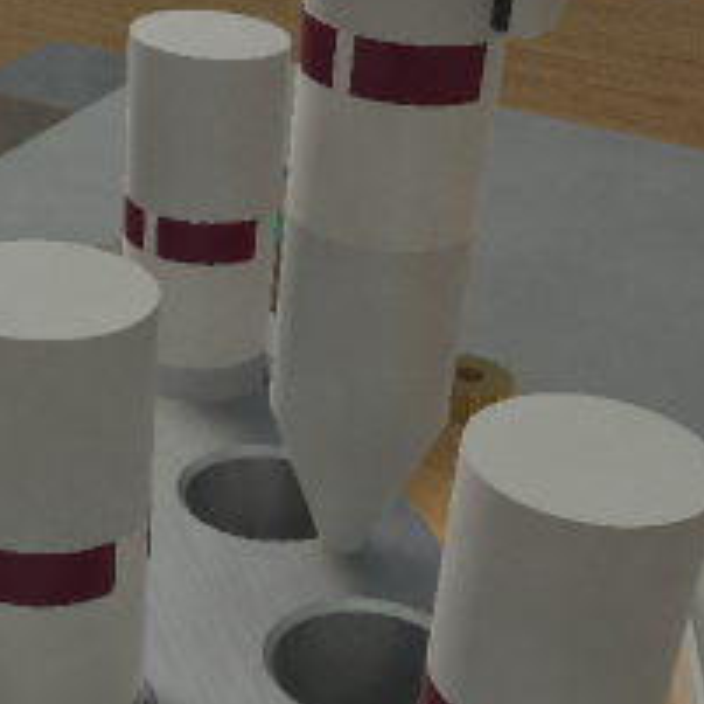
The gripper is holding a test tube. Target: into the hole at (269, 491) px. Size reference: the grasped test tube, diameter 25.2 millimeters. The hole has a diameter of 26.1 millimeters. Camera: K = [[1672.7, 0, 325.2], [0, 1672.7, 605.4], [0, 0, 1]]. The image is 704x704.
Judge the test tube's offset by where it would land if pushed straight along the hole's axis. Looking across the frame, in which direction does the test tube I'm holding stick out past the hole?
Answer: To the right.
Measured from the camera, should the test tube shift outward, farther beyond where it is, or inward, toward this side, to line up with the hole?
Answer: Outward
